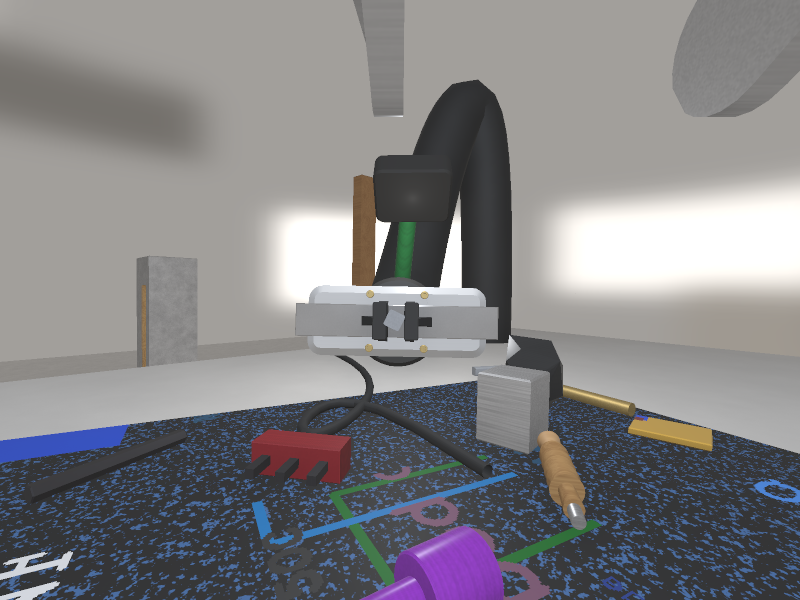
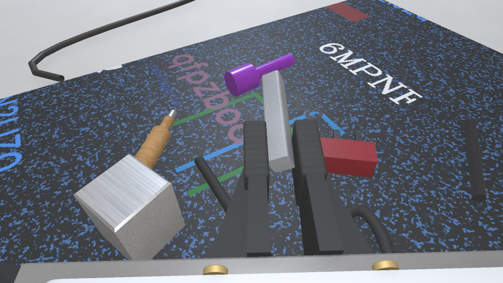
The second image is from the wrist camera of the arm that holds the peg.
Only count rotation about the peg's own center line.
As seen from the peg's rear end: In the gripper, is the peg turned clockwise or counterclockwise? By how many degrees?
counterclockwise, 24 deg
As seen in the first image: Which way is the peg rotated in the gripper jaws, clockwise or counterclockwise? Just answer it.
clockwise
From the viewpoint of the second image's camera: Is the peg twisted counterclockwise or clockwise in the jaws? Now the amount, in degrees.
counterclockwise, 24 deg
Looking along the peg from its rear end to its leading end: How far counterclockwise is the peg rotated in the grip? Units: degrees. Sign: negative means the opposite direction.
24
